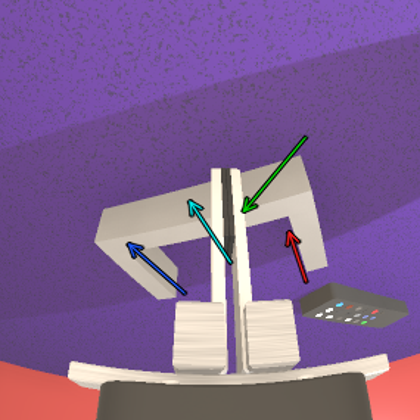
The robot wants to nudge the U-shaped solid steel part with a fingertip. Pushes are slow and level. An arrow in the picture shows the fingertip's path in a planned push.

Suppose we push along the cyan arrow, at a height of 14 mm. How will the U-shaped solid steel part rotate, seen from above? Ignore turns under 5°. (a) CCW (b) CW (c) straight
c
